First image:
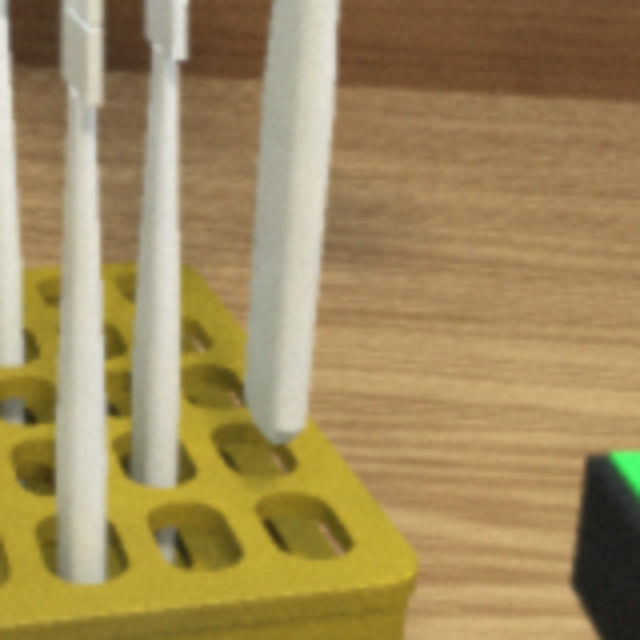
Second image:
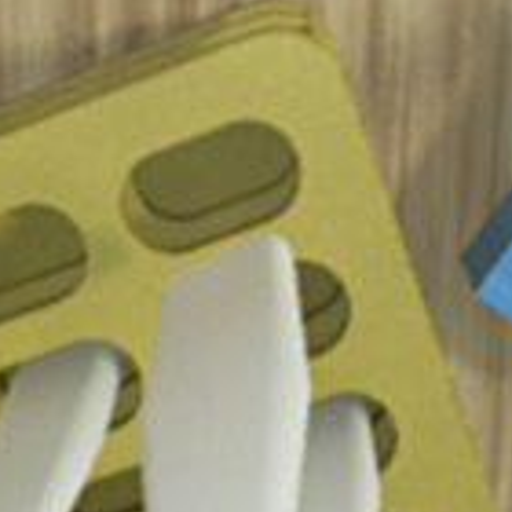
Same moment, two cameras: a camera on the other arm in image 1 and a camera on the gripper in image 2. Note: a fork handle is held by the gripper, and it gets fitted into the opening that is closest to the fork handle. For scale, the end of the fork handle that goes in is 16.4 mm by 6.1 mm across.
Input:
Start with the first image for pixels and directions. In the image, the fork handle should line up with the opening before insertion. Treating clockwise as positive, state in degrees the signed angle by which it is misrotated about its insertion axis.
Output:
-5°

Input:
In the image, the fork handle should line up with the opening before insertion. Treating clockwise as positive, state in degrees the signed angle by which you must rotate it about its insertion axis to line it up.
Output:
+5°

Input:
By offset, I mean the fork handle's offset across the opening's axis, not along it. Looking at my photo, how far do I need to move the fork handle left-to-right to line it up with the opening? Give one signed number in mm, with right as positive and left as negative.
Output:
+6.2 mm

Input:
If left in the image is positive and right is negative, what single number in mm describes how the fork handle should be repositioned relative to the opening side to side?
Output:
-6.2 mm

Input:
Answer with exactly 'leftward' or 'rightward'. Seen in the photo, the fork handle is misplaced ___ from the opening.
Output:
leftward

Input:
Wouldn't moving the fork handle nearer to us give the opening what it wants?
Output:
No

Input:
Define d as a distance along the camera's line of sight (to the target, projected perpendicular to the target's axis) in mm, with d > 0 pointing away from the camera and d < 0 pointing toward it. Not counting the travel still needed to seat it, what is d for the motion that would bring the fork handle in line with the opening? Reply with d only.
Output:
2.4
